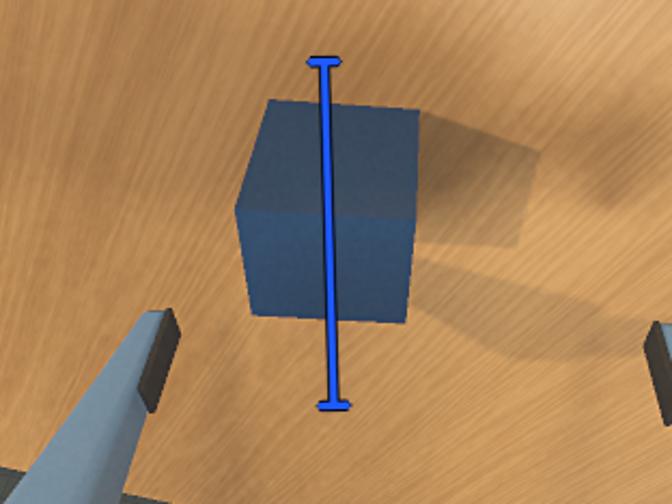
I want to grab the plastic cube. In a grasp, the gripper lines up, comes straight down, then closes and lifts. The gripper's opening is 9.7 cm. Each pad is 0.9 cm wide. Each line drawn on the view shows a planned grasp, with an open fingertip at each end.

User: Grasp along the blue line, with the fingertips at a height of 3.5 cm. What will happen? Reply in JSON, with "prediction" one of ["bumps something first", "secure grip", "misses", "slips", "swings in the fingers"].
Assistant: {"prediction": "misses"}
